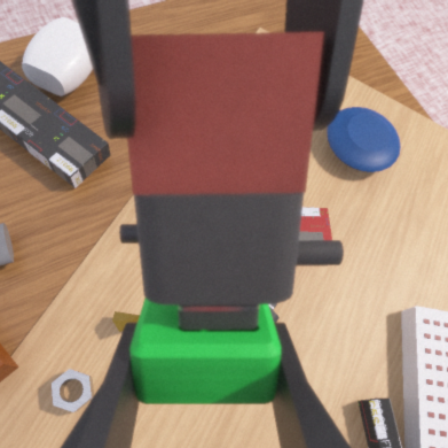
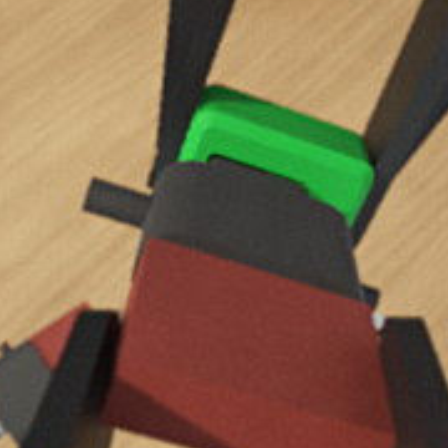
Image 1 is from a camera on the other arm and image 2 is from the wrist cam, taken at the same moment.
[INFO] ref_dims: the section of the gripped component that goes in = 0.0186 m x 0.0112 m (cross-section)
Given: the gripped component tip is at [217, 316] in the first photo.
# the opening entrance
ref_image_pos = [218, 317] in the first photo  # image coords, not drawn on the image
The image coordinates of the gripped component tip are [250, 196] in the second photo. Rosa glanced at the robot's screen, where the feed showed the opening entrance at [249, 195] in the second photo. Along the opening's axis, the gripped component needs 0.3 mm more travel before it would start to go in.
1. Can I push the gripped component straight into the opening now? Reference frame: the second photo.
Yes. It's lined up and straight, so slide it straight in.
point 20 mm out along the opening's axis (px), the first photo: [219, 242]
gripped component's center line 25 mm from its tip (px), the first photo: [218, 219]
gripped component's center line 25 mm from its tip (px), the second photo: [250, 273]
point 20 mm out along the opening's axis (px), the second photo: [247, 254]
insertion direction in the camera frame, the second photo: [0.02, -0.46, 0.89]
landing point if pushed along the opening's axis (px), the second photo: [250, 195]
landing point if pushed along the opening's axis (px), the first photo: [217, 317]
